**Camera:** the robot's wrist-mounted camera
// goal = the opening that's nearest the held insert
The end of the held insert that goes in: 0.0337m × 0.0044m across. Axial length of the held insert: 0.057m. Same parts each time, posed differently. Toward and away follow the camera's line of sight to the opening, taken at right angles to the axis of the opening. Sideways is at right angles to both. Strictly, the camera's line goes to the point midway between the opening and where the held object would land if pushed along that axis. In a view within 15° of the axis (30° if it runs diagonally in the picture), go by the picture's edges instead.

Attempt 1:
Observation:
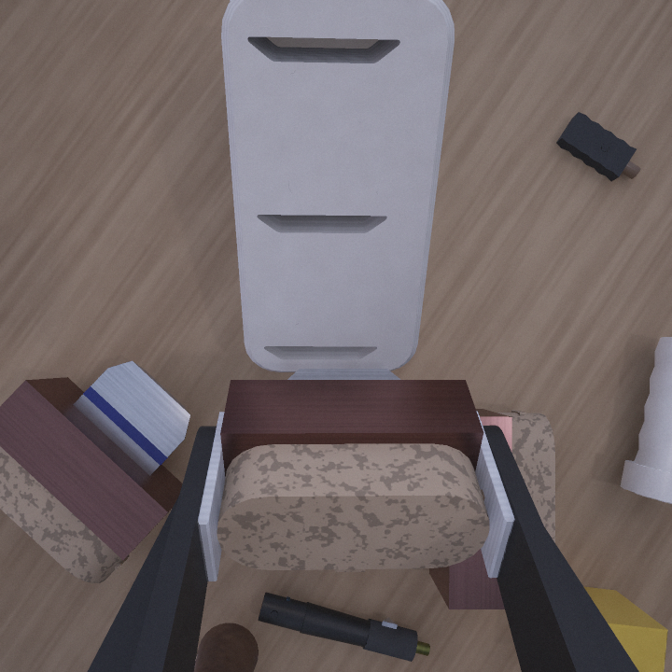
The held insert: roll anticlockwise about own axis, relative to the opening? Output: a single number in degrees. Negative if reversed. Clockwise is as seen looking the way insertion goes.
0

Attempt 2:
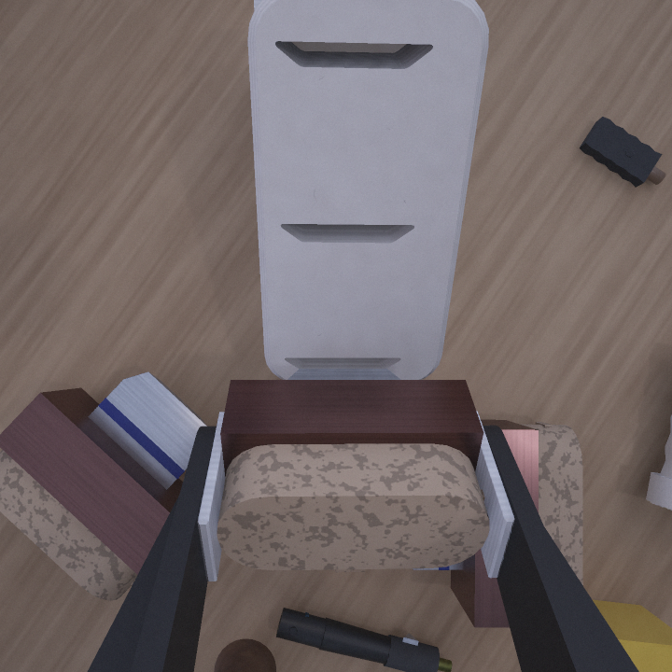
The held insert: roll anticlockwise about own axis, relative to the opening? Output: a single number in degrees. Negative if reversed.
0

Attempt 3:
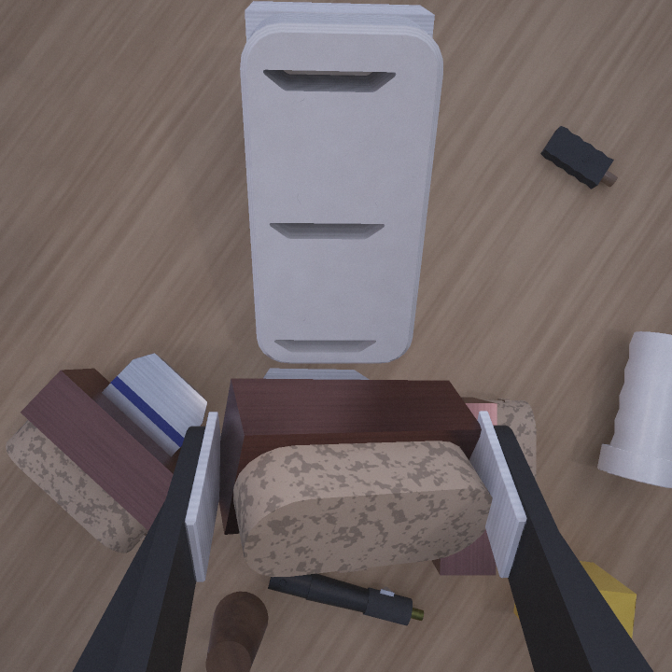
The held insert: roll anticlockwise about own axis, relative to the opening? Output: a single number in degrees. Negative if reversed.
-12

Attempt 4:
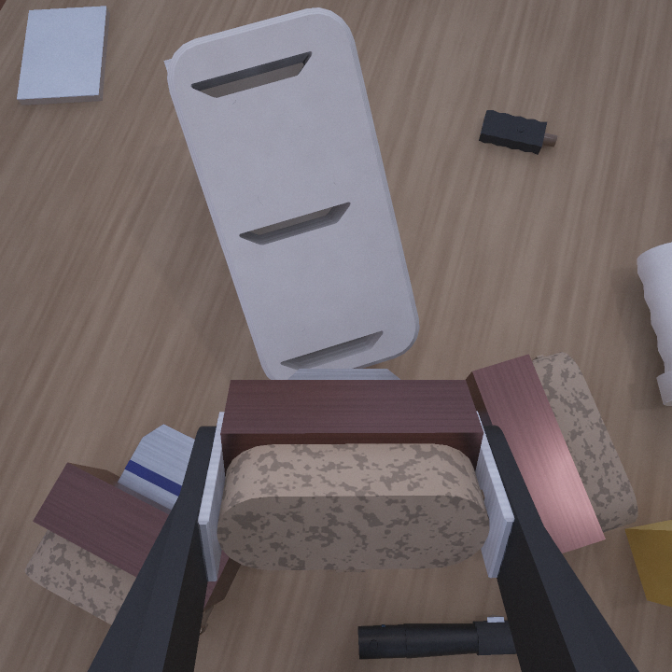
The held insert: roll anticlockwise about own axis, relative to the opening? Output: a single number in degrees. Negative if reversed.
-15

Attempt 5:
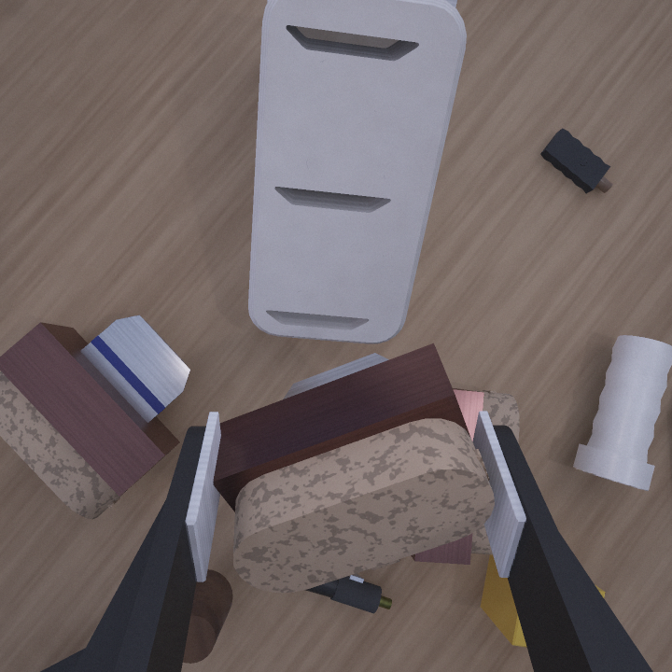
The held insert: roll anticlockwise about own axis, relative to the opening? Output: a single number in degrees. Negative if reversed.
29

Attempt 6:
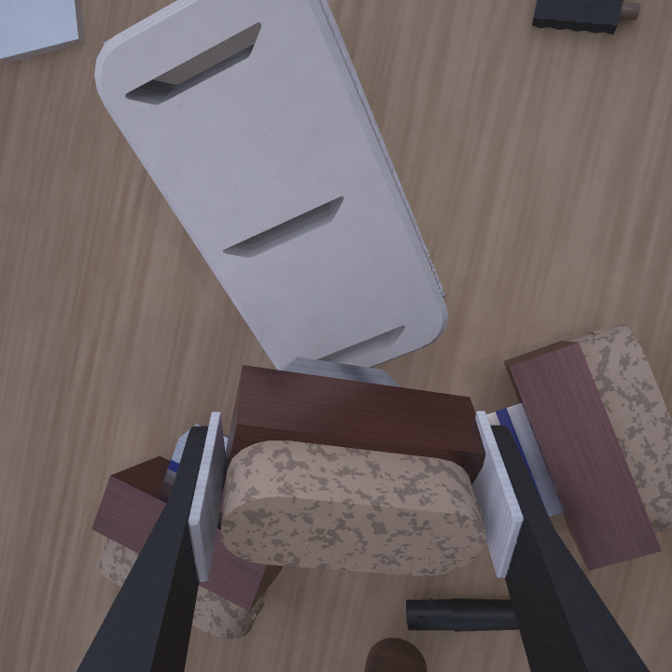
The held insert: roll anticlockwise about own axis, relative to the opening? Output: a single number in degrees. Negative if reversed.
-38

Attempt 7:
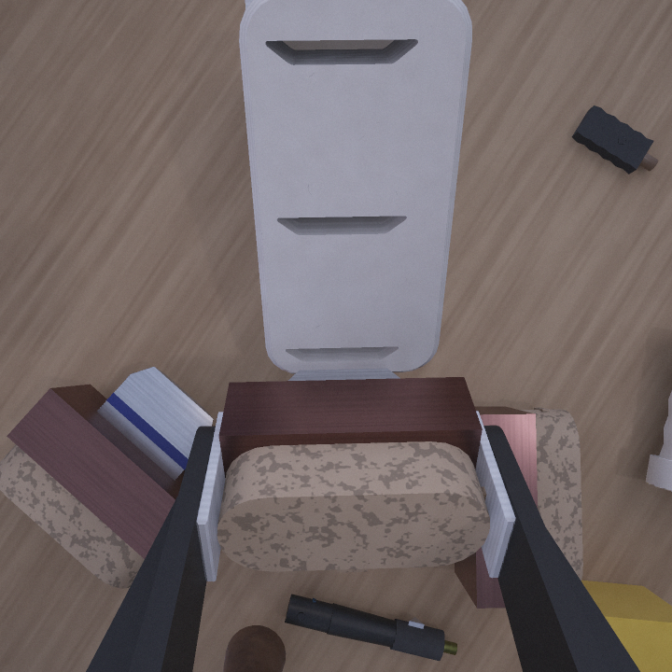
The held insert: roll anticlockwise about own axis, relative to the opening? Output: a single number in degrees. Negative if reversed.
0
